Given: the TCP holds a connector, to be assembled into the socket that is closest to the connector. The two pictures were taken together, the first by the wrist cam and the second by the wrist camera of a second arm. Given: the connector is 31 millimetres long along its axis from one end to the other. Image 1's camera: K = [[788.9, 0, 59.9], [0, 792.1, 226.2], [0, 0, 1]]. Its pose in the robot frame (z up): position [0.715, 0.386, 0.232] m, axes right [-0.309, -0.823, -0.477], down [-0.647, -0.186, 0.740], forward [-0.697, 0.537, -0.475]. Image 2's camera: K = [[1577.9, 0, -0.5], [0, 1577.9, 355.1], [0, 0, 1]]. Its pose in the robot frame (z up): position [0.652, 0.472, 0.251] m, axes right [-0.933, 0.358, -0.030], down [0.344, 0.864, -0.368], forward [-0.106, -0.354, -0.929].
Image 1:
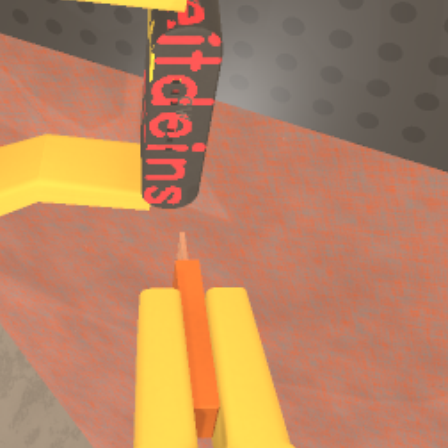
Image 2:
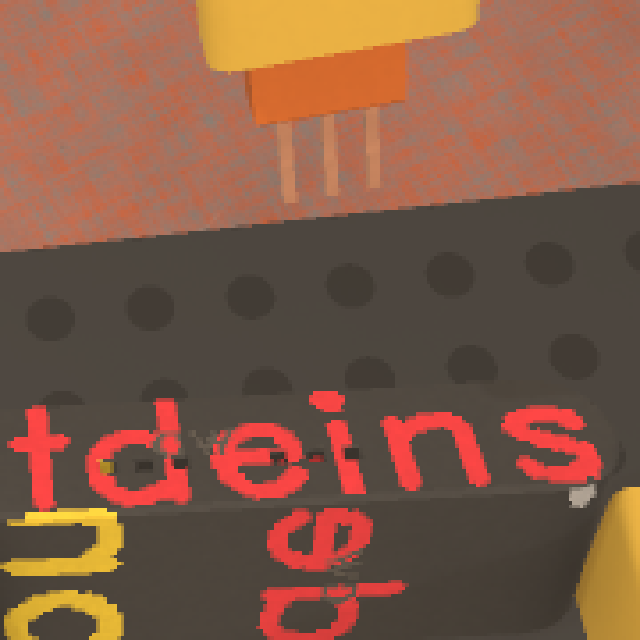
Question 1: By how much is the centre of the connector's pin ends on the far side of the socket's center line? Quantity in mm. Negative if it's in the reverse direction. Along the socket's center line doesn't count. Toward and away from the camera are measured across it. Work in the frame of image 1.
-1
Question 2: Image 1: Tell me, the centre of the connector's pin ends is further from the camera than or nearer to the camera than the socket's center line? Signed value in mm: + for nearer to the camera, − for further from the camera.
1
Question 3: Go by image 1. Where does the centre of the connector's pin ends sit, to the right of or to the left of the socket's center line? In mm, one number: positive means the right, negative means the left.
1
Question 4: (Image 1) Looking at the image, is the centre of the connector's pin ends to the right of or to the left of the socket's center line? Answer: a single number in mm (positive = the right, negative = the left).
1
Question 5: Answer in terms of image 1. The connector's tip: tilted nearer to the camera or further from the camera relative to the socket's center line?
further
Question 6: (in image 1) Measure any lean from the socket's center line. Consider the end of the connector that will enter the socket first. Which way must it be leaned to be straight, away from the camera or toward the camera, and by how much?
Toward the camera, 8°
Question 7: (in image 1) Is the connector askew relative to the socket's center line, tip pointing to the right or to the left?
left
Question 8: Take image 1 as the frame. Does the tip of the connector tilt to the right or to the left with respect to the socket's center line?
left
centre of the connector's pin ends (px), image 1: [180, 244]
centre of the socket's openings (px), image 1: [169, 140]
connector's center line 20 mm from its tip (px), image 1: [194, 351]
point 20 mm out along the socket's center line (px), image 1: [173, 236]
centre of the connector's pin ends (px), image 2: [331, 192]
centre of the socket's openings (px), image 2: [315, 454]
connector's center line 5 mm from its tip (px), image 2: [326, 122]
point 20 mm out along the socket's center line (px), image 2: [345, 226]
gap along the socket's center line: 22 mm
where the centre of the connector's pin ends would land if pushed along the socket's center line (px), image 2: [301, 445]
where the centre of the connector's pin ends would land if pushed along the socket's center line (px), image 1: [175, 137]
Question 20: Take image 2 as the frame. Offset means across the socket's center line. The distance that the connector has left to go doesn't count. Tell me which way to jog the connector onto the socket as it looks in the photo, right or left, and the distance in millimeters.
Right, 1 millimeter
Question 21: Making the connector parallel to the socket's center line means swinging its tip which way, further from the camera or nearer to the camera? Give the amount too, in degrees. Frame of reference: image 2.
further, 1 degree
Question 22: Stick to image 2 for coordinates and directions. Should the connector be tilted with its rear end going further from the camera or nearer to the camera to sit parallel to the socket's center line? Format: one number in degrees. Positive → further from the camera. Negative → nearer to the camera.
-1
